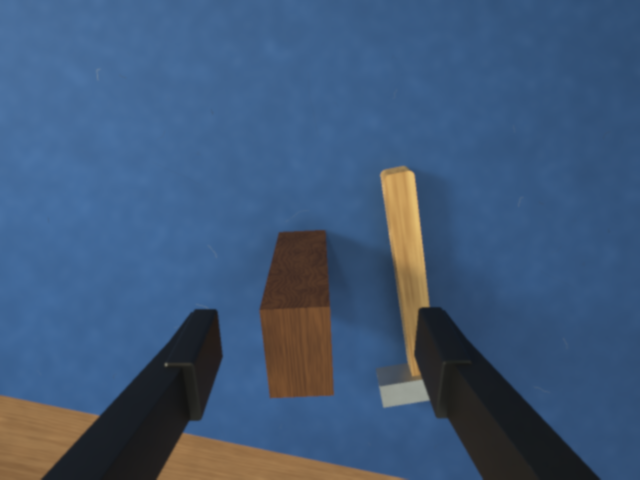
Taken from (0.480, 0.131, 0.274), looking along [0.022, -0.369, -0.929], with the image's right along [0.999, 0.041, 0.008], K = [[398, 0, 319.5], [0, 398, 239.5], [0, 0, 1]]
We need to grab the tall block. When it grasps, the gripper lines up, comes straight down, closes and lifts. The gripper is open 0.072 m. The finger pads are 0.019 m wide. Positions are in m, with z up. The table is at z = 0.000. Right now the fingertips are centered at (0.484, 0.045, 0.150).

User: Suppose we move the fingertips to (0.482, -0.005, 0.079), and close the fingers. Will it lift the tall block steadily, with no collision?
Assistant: Yes.
